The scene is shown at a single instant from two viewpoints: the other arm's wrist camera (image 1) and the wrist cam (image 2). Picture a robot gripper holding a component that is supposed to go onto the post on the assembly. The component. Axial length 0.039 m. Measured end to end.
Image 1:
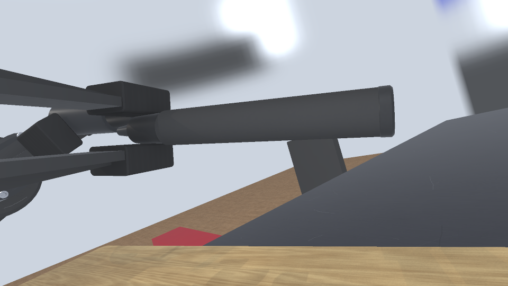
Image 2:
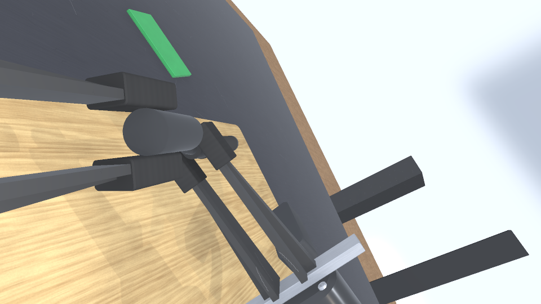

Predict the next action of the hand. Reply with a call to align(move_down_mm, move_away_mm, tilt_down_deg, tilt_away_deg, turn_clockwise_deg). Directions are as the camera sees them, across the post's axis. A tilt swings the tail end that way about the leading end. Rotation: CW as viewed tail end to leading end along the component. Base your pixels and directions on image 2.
align(8.8, 4.7, 0, 0, 0)
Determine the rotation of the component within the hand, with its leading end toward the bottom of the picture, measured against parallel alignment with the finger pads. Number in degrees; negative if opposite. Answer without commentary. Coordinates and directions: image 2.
0
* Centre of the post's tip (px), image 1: (120, 131)
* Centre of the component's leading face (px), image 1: (117, 113)
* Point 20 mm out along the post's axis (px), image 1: (90, 133)
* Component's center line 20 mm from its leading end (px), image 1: (89, 116)
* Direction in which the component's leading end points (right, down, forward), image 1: [0.91, -0.03, -0.42]
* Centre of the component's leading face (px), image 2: (186, 132)
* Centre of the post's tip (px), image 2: (184, 150)
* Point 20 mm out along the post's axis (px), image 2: (167, 152)
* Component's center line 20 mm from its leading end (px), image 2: (168, 132)
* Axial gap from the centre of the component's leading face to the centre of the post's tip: 7.2 mm
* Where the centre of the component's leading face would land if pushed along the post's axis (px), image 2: (191, 132)
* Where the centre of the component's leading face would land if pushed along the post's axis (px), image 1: (129, 112)
